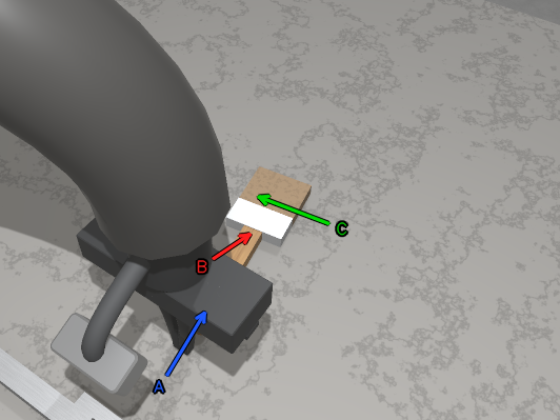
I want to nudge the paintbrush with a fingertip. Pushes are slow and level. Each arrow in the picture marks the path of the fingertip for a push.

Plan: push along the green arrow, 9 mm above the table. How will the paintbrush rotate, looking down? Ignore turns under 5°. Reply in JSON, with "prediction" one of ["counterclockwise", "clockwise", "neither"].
{"prediction": "counterclockwise"}
